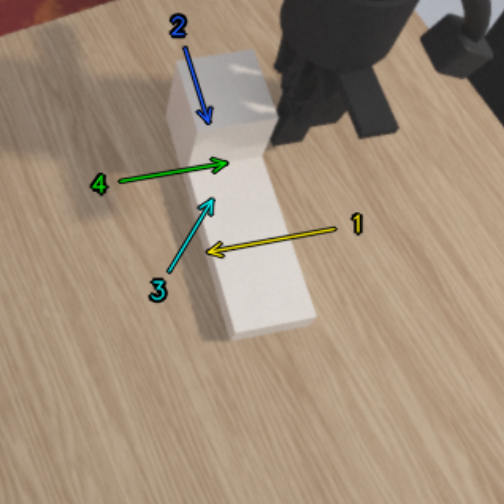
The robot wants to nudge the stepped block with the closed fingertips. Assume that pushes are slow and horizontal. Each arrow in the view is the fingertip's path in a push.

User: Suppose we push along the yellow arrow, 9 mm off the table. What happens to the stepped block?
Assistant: It slides, and turns clockwise by about 40° (seen from above).
